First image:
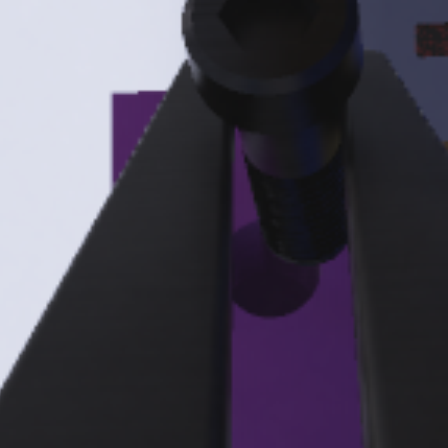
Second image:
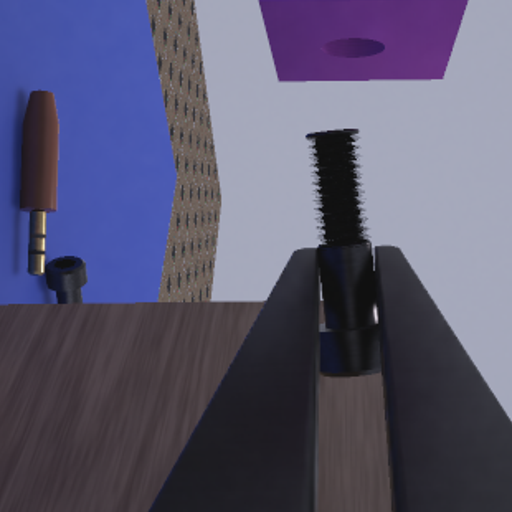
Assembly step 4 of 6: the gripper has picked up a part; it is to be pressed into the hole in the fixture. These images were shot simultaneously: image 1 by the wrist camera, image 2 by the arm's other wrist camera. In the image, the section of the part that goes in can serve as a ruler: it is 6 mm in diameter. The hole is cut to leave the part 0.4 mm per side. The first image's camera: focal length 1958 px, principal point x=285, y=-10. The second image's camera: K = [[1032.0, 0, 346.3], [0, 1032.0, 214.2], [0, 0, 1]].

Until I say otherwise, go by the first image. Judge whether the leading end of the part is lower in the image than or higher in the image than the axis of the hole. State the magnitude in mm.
0.4 mm higher
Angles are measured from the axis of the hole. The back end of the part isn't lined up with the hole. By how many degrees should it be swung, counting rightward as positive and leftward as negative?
+6°
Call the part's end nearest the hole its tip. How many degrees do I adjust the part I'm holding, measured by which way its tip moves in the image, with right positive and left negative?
-6°
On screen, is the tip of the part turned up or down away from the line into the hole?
down
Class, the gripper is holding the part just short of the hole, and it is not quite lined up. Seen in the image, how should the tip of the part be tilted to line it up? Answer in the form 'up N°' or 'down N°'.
up 10°
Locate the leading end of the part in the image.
x=307, y=225
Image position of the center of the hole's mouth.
x=270, y=267
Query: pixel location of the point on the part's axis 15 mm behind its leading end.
x=286, y=109
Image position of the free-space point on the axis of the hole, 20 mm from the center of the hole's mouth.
x=270, y=179
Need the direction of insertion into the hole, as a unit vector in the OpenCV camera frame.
[-0.01, 0.38, 0.92]
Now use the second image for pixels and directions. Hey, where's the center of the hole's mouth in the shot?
x=353, y=48
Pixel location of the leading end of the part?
x=332, y=131
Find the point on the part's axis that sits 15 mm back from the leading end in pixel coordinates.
x=347, y=272
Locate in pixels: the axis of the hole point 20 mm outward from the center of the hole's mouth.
x=356, y=233
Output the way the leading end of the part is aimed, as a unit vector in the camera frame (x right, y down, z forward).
[-0.10, -0.99, -0.03]
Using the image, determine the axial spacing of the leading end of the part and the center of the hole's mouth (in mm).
9.0
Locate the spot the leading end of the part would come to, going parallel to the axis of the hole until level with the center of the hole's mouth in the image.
x=331, y=49
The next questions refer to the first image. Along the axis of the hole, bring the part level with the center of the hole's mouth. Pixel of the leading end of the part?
x=305, y=262
